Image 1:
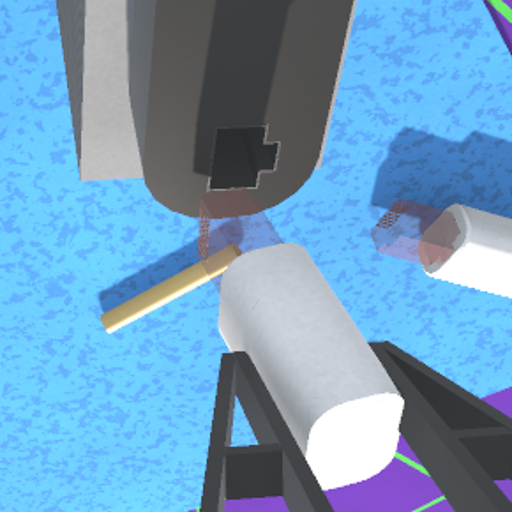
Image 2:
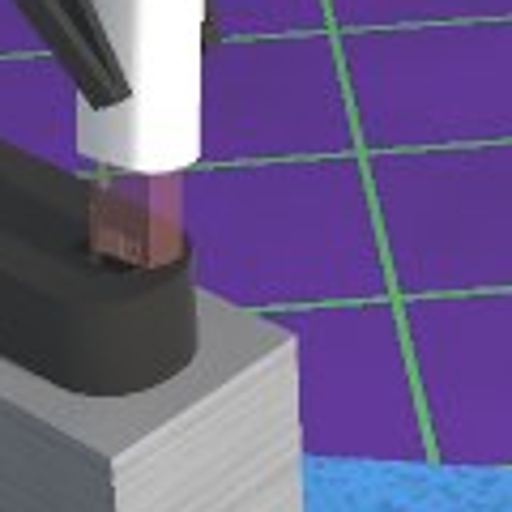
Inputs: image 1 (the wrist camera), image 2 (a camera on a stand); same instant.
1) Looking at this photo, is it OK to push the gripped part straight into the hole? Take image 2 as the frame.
No. Swing the gripped part's rear end 5° to the left and 12° nearer to the camera, pivoting on its tip. Move the gripped part 3.6 mm to the left and 7.7 mm further from the camera. Then slide it straight in.

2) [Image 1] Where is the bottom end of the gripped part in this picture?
[219, 220]

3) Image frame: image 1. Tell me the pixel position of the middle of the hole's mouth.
[236, 158]

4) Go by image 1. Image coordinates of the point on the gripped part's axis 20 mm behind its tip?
[275, 314]

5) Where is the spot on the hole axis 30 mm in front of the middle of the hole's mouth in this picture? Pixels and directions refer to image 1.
[279, 320]

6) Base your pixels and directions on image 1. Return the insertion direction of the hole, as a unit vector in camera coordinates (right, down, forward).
[-0.05, -0.72, 0.69]

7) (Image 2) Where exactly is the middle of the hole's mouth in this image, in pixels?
[110, 252]

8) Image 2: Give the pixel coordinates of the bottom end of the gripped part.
[135, 253]

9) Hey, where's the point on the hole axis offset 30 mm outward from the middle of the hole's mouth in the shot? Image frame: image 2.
[93, 73]

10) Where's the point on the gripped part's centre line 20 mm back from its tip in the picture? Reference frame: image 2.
[137, 121]

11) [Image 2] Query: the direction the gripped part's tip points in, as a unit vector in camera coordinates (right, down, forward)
[-0.03, 0.91, 0.41]

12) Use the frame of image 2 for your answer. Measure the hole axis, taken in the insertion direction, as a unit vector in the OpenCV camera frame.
[0.04, 0.80, 0.59]

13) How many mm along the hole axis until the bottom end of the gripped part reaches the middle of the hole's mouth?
4.4 mm

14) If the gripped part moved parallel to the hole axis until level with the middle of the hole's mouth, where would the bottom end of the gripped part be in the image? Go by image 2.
[137, 278]

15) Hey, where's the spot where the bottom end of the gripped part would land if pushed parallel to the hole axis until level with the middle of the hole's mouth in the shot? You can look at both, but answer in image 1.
[214, 199]
